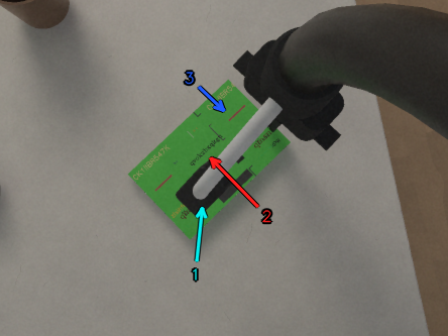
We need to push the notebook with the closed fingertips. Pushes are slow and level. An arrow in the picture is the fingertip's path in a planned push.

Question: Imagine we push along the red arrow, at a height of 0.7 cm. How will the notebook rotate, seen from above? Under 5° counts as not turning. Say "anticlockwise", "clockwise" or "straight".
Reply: straight
